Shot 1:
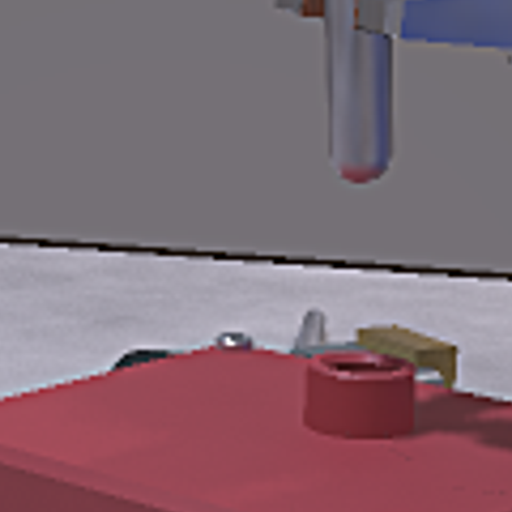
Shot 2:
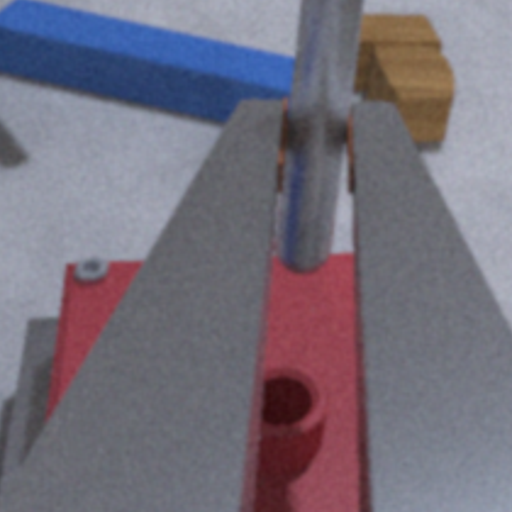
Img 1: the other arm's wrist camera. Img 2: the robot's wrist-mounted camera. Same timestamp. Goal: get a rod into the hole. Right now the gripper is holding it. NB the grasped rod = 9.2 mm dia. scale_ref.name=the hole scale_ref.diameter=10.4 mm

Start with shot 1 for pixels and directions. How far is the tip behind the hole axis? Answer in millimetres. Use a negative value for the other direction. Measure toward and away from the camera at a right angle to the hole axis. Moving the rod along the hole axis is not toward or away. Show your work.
Shot 1: tip at (362, 182), hole at (361, 363)
Shot 2: tip at (300, 269), hole at (283, 396)
Let g be the gap along the axis, d the offset away from shot 1's camera, and s the offset to the right in shot 1
s ≈ -1.6 mm
In shot 1 it looks 25.5 mm out along the axis: 0.97 g + 0.23 d = 25.5
In shot 2 it looks -0.2 mm across the axis (right is positive): 0.72 d - 0.69 s = -0.2
Solving: g = 26.7 mm, d = -1.8 mm
=> -1.8
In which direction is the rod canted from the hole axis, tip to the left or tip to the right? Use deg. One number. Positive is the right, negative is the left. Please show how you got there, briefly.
Tip at (362, 182)
10 mm back along its center line: (360, 112)
If it were straight, that would be at (366, 110)
The difference has a component of 6.2 px to the left
At about 7.18 px/mm, that's 6.2 / 7.18 = 0.9 mm
Its top leans asin(0.9 / 10) = 5° that way, so its tip points to the right
=> 5
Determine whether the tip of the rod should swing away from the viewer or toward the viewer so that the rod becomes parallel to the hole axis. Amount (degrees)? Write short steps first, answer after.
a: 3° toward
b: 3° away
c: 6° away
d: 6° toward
If it were straight, the rod would be seen about 82° from end-on
It's seen about 76° from end-on
Its top leans 82 - 76 = 6° toward the viewer, so its tip points away from the viewer
=> d
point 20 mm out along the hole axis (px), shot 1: (370, 227)
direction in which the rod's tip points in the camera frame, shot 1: [0.06, 0.92, 0.38]
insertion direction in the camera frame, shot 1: [-0.04, 0.96, 0.29]
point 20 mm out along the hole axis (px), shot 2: (295, 310)
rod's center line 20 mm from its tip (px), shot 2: (313, 159)
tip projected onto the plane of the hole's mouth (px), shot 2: (283, 385)
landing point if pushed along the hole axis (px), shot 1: (350, 365)
